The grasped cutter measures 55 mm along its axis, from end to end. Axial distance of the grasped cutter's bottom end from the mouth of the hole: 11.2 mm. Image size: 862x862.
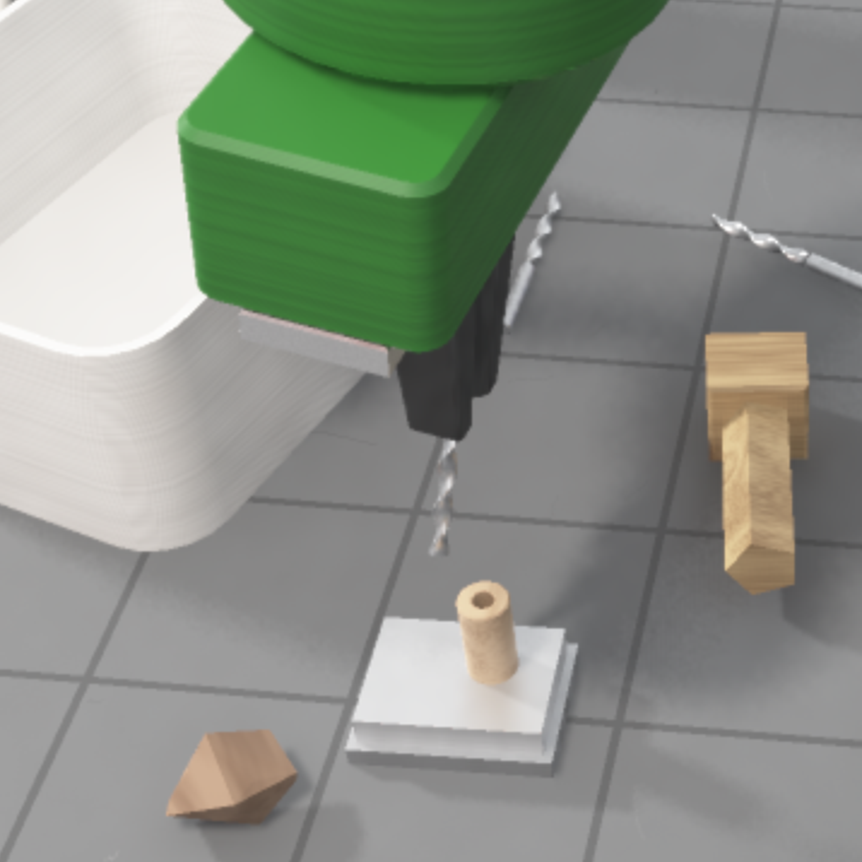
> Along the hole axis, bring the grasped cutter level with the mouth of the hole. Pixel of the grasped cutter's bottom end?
[444, 593]
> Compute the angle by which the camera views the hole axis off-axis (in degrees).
43.7°
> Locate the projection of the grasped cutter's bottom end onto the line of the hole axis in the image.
[477, 559]
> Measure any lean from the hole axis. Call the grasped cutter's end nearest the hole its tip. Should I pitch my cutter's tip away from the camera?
Yes.
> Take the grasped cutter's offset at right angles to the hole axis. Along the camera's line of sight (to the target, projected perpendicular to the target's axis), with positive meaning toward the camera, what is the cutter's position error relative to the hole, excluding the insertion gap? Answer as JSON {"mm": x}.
{"mm": -3.3}
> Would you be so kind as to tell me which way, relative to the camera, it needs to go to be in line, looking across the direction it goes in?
Toward the camera
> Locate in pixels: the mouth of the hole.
[483, 599]
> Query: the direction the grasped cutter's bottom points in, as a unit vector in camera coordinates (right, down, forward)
[-0.18, 0.81, 0.56]
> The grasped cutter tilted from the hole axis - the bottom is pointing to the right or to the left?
Left
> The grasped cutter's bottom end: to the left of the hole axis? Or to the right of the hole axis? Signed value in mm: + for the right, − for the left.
-7.1
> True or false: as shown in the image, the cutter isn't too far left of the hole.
False
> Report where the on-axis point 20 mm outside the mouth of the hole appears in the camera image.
[472, 527]
